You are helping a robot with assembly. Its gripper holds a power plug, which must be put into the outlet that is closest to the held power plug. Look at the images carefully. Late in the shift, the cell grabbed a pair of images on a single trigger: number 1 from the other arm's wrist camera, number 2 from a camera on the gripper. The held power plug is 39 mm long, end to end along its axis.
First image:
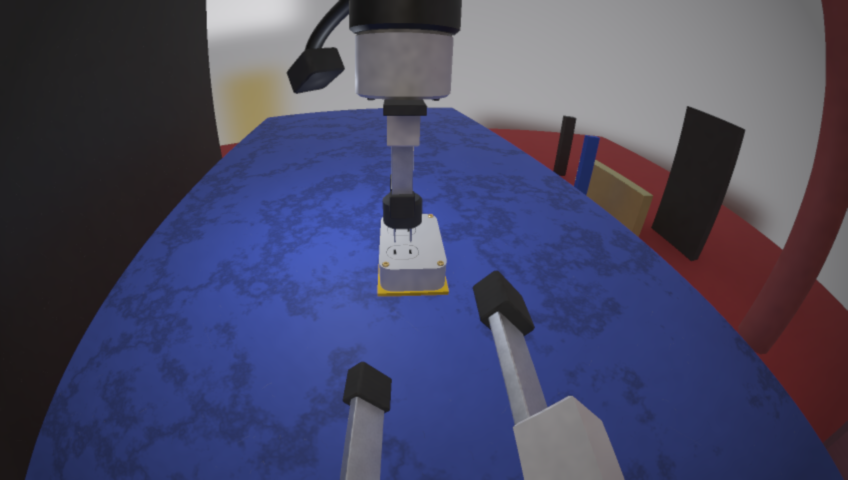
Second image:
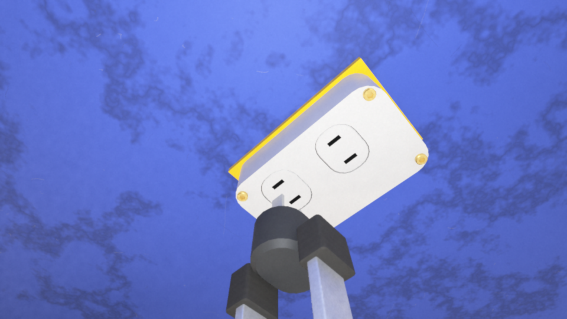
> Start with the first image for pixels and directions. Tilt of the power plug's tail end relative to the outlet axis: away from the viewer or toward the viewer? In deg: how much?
1 degree toward
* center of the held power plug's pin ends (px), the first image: (402, 240)
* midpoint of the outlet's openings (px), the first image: (402, 251)
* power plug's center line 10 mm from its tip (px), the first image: (402, 229)
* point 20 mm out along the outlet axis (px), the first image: (402, 231)
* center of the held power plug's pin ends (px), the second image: (287, 205)
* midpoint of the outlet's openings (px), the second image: (286, 192)
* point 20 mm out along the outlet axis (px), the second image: (287, 217)
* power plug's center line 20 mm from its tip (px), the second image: (287, 235)
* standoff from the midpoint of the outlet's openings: 11.1 mm
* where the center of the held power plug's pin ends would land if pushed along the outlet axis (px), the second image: (286, 192)
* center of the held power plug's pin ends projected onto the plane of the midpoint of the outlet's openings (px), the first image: (402, 251)
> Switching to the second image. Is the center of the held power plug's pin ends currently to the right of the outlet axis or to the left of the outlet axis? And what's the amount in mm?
0.0 mm
